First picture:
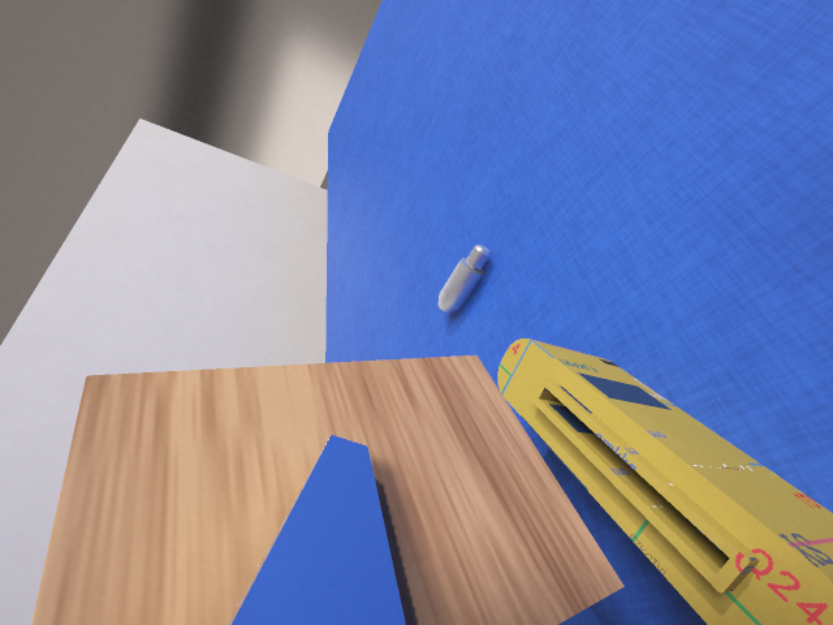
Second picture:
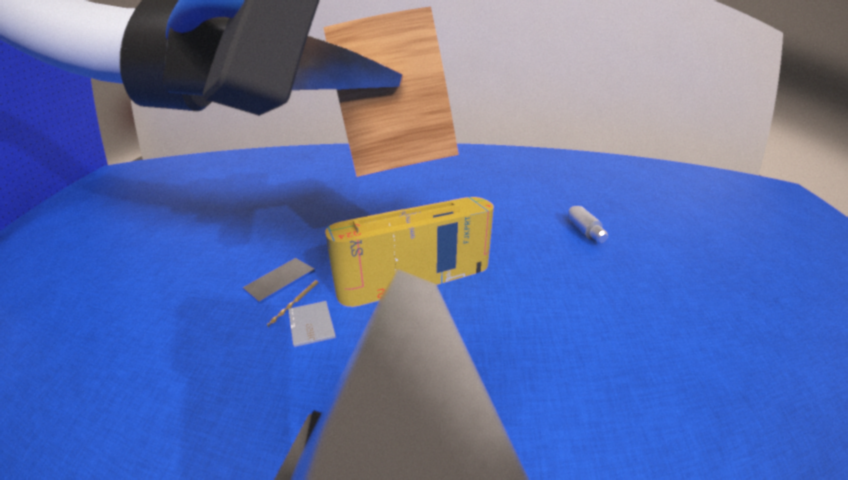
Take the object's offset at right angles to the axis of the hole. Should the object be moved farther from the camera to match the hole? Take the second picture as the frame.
Yes
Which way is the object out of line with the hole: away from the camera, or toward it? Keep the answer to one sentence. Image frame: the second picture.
It is out of line toward the camera.
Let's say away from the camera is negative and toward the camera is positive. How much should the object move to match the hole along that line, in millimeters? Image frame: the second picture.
-1 mm
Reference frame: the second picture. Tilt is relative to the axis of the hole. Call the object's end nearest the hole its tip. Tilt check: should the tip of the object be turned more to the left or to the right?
left
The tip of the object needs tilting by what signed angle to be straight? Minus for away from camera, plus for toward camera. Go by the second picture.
-7°
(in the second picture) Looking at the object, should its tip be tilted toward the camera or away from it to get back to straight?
away
